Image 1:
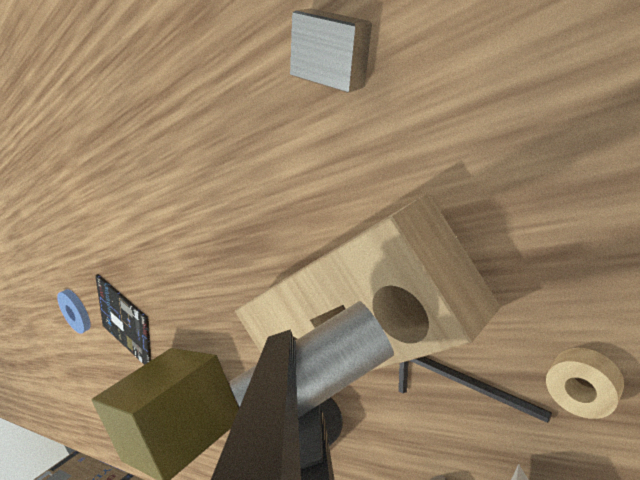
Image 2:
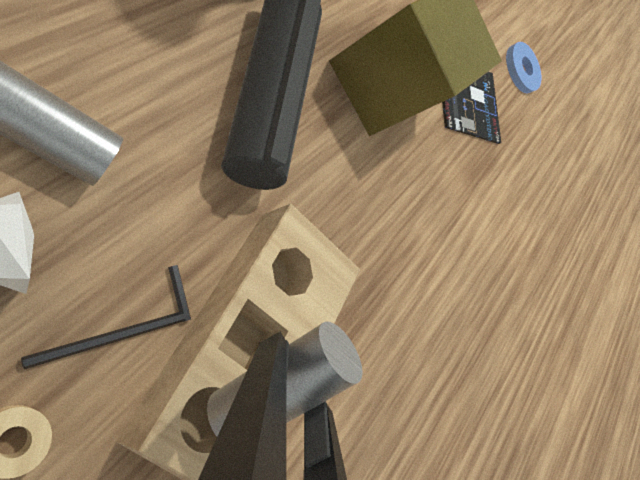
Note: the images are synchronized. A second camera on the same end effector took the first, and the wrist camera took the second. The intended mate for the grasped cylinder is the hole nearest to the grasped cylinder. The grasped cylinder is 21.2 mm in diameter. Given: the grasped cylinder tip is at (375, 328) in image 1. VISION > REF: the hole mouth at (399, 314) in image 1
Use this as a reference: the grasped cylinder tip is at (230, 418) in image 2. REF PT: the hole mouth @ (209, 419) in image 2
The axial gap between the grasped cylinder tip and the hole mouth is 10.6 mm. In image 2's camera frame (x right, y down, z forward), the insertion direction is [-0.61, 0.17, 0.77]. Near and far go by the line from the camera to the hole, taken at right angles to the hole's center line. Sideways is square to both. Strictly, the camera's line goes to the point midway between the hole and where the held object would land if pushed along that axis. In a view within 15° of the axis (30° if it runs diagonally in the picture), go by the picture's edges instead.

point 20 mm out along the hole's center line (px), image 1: (366, 345)
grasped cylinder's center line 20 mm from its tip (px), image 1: (324, 360)
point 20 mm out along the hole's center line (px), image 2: (237, 425)
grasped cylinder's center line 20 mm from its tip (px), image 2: (272, 392)
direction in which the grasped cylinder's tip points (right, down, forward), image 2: [-0.76, 0.54, 0.36]
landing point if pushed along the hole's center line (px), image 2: (216, 415)
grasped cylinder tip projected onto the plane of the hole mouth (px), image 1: (392, 313)
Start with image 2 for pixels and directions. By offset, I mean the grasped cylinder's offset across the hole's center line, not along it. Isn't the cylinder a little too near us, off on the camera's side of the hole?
No
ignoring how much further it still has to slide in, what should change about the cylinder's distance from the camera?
make it closer
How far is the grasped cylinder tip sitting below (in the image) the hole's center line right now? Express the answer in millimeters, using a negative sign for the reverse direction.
-1.8
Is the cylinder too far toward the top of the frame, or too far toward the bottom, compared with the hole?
Too far toward the top
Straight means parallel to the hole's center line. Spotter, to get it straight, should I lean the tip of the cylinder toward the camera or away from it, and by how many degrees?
Away from the camera, 13.4°
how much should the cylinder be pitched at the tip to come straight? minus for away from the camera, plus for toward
-13.4°
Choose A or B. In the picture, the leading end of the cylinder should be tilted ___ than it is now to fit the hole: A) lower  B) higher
B
